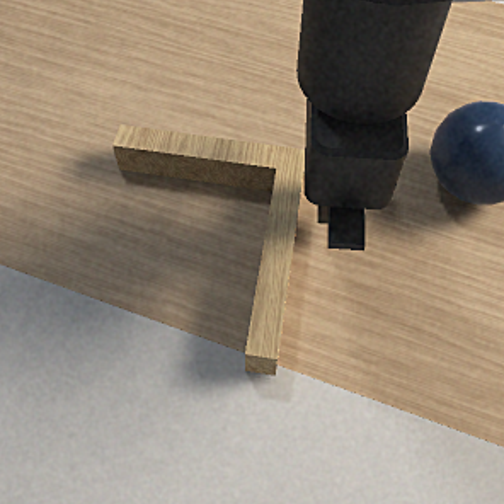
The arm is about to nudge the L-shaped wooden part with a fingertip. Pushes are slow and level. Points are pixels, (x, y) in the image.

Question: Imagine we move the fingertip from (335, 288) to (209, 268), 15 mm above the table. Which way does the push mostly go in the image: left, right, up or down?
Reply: left

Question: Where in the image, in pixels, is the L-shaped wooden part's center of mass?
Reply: (240, 209)

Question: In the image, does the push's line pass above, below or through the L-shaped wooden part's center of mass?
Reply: Below it

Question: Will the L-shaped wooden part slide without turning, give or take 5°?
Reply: No
